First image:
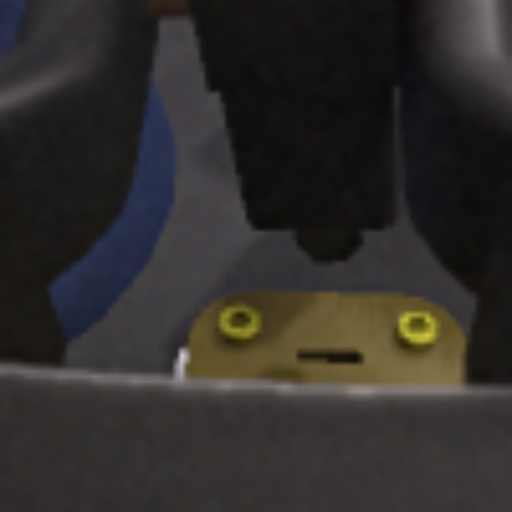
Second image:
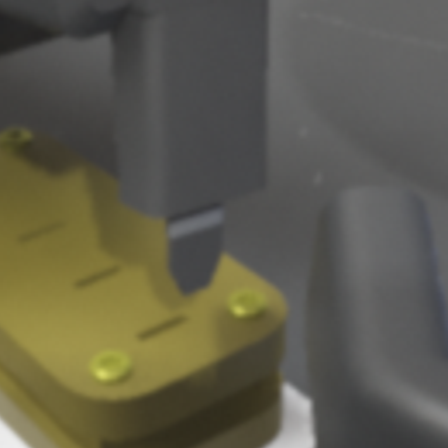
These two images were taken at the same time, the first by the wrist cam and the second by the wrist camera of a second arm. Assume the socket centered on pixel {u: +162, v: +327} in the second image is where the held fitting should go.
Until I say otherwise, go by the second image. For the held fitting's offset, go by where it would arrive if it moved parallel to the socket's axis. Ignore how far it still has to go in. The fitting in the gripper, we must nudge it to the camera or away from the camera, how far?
Away from the camera, 5.3 mm.
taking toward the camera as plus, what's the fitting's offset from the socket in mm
+5.3 mm
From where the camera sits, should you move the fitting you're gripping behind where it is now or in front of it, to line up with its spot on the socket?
Behind
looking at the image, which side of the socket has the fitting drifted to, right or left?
right
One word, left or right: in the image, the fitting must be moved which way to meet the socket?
left
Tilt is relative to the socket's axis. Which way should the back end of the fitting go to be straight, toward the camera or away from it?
Toward the camera, by 9°.
